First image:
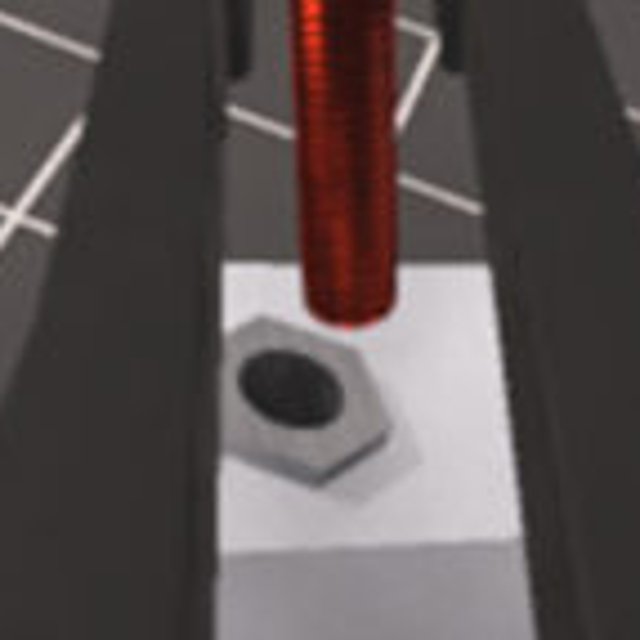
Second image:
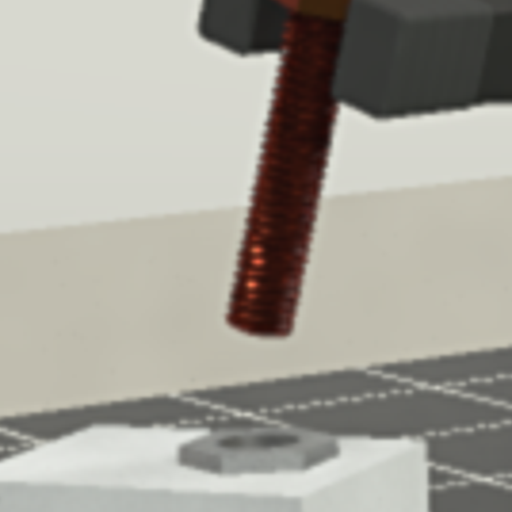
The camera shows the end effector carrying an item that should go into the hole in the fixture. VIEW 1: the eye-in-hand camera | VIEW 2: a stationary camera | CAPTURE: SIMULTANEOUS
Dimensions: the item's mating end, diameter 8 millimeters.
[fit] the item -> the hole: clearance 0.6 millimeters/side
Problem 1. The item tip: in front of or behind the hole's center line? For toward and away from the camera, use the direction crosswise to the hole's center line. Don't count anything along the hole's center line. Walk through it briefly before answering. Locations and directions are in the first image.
The first image: tip at (349, 298), hole at (291, 388)
The second image: tip at (258, 326), hole at (258, 441)
Let g be the gap along the axis, d the offset away from the first image's camera, and s the offset to the right in the first image
s ≈ 2.0 mm
In the first image it looks 8.1 mm out along the axis: 0.75 g + 0.66 d = 8.1
In the second image it looks 12.8 mm out along the axis: 0.98 g - 0.1 d + 0.16 s = 12.8
Solving: g = 12.5 mm, d = -2.0 mm
Answer: in front
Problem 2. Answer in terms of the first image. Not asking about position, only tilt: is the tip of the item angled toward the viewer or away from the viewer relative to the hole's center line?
away
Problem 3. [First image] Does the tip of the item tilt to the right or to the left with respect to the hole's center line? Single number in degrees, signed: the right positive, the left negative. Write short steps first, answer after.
Tip at (349, 298)
20 mm back along its center line: (344, 95)
If it were straight, that would be at (422, 98)
The difference has a component of 73.7 px to the left
At about 13.45 px/mm, that's 73.7 / 13.45 = 5.5 mm
Its upper end leans asin(5.5 / 20) = 16° that way, so its tip points to the right
Answer: 16
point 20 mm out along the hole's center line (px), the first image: (357, 203)
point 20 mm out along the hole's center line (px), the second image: (250, 264)
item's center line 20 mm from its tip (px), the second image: (293, 159)
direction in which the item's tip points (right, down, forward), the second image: [-0.24, 0.92, 0.31]
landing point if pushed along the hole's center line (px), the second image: (263, 436)
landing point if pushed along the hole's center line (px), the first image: (308, 412)
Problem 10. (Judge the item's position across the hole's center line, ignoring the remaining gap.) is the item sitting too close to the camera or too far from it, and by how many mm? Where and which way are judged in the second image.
too far from the camera, 2.7 mm
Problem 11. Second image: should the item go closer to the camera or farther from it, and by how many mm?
closer to the camera, 2.7 mm
